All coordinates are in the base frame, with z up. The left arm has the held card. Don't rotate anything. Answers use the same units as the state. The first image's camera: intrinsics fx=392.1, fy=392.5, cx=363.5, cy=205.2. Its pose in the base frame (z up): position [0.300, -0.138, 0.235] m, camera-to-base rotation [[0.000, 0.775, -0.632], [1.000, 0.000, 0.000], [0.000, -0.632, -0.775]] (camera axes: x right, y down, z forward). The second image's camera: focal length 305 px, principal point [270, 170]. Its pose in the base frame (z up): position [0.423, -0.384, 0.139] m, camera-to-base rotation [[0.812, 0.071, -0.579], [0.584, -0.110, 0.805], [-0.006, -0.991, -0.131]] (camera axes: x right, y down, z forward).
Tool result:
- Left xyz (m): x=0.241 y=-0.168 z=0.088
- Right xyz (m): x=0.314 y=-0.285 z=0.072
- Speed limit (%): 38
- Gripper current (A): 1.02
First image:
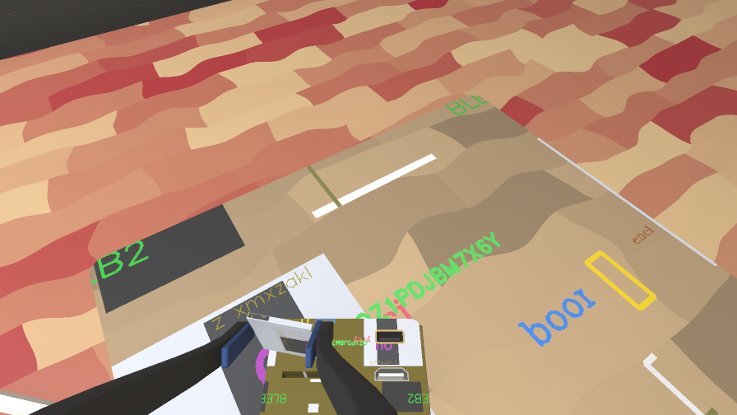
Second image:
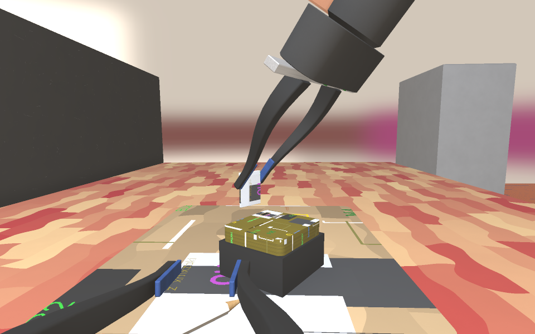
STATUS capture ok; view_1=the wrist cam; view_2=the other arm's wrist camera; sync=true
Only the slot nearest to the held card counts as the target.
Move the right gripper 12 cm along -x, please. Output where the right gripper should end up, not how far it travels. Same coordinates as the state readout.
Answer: x=0.194 y=-0.285 z=0.072
